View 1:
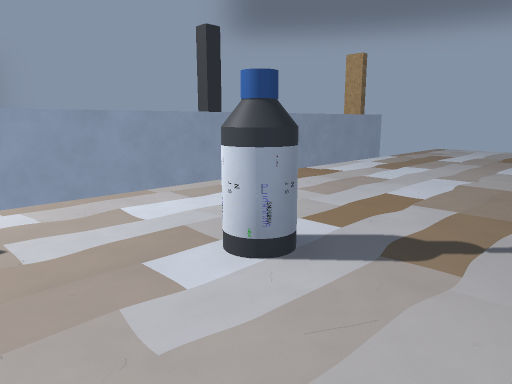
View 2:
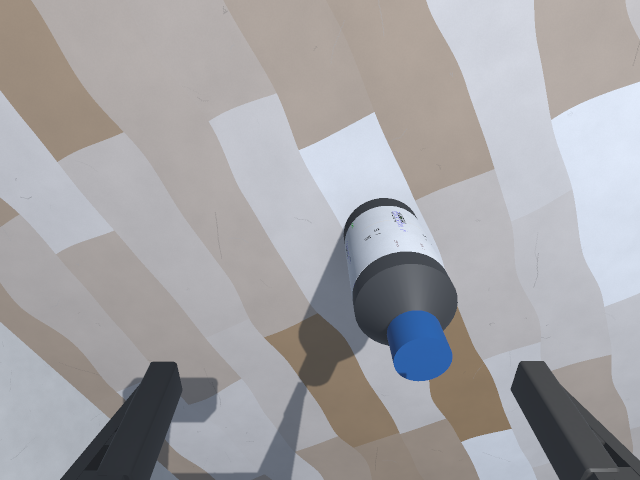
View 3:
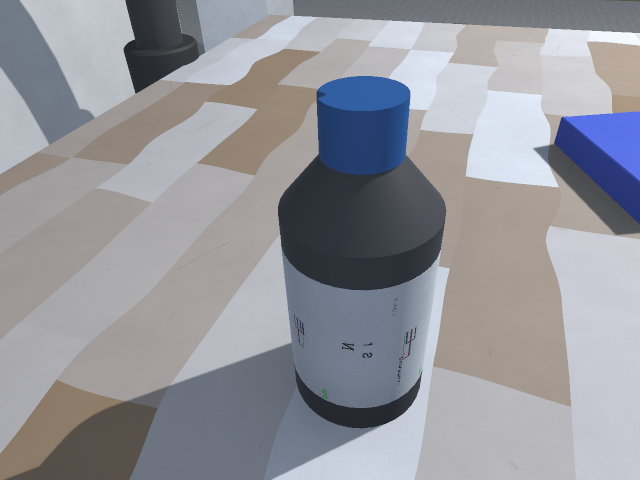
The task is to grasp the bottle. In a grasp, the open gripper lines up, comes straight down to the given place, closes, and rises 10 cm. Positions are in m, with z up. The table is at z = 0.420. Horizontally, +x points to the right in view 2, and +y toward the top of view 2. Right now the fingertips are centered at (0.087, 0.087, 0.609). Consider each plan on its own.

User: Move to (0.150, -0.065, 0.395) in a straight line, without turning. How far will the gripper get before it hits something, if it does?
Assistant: About 0.204 m

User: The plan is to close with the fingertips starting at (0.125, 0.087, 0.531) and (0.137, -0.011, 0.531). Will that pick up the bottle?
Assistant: Yes.

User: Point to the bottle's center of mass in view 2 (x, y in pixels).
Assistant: (393, 271)

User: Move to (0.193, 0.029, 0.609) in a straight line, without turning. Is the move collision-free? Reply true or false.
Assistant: true

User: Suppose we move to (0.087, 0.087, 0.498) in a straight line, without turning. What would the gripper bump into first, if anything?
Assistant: Nothing

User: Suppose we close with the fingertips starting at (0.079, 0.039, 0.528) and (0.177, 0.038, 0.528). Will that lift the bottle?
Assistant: Yes.
